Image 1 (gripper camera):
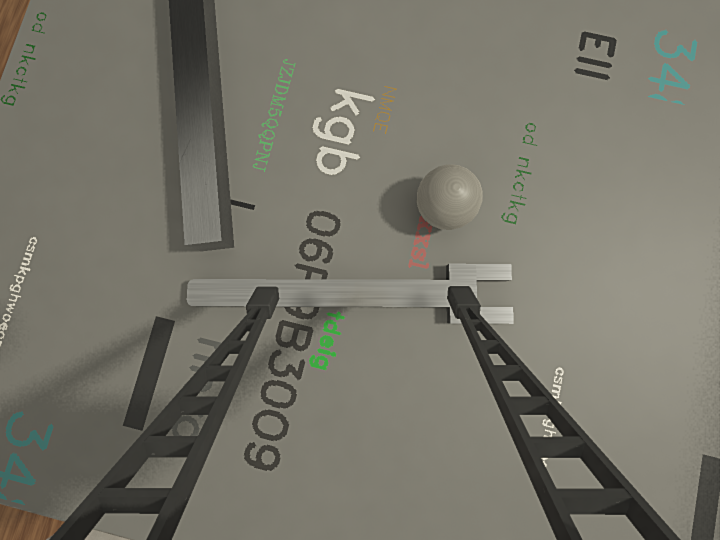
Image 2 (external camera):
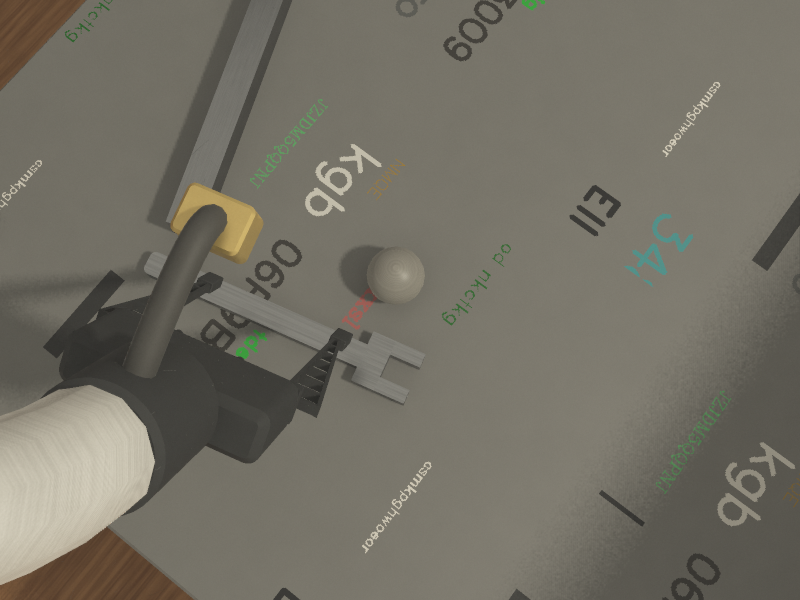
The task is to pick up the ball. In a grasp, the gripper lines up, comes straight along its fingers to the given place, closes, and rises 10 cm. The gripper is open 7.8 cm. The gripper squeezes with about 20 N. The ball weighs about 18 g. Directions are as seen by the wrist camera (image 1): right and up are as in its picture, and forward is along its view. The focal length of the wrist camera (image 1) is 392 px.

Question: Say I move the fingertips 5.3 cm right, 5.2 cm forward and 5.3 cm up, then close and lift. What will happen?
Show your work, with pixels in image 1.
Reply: Open fingertips: (385, 199) and (516, 199)
Their height above the table: 2.3 cm
Way in: clear.
The fingers overlap it by 1.5 cm from their tips.
Width at the pads: 3.6 cm
Once gripped, the pads press on it about 15° from head-on.
Weight: about 18 g
Center of mass: (448, 197)
The pads can hold that.
Answer: It's held firmly, and lifts cleanly.
